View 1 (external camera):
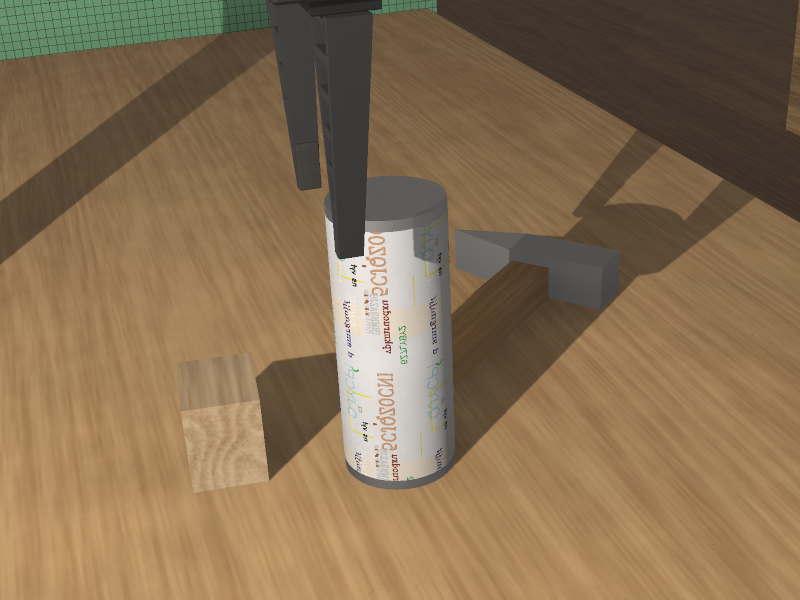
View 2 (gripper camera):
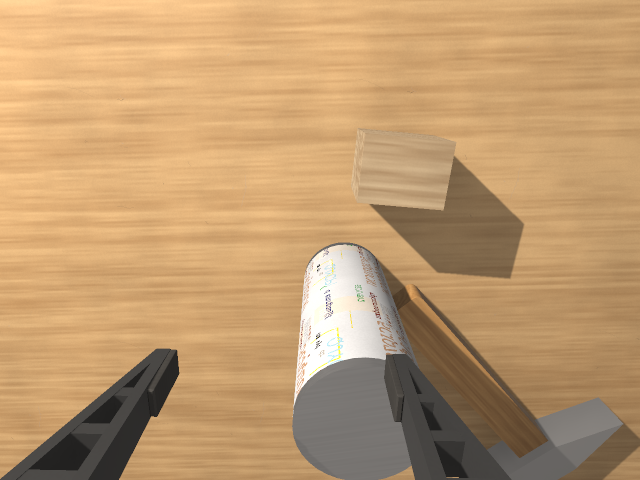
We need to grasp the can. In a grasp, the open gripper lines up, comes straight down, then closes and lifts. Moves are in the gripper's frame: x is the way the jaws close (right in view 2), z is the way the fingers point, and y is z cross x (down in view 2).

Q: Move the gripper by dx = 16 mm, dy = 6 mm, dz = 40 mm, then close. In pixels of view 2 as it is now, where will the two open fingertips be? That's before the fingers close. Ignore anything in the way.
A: (248, 318) and (407, 322)

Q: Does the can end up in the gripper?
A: No.
